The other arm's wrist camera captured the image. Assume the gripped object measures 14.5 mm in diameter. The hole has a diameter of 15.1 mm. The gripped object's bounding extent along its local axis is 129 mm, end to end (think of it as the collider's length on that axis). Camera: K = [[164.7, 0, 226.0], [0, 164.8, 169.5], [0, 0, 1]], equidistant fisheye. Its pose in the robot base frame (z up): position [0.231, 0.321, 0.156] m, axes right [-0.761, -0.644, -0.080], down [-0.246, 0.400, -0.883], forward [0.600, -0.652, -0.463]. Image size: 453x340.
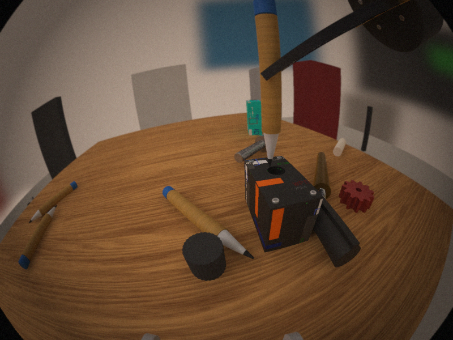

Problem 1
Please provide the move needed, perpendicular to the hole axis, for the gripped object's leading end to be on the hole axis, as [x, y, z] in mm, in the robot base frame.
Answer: [-6.9, 1.5, 0.0]
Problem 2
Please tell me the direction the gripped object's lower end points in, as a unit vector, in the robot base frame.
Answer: [0.07, -0.11, -0.99]
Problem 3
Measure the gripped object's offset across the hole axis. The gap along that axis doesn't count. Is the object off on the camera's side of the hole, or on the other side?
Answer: the other side
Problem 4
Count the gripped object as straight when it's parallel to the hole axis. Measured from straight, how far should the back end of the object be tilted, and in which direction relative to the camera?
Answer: 7°, away from the camera
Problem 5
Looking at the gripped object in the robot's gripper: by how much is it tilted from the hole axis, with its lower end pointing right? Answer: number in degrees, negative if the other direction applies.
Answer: -1
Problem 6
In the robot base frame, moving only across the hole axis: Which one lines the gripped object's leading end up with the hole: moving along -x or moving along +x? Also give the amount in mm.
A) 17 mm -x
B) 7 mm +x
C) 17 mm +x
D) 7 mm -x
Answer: D
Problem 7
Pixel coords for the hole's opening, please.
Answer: (276,170)
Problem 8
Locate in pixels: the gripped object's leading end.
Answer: (269,166)
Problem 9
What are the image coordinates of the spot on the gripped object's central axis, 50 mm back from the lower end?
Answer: (271,107)
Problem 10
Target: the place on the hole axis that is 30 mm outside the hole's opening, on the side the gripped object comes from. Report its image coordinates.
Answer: (277,135)
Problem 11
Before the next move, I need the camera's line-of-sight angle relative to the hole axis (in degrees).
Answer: 62 deg
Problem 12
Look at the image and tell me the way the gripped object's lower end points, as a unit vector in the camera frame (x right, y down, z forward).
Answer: [0.10, 0.82, 0.57]
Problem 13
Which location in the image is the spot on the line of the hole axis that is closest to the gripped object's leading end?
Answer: (276,168)
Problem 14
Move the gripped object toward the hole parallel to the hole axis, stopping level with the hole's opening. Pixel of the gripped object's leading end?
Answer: (269,167)
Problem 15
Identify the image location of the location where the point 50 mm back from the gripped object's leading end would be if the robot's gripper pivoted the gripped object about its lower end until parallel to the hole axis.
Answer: (270,106)
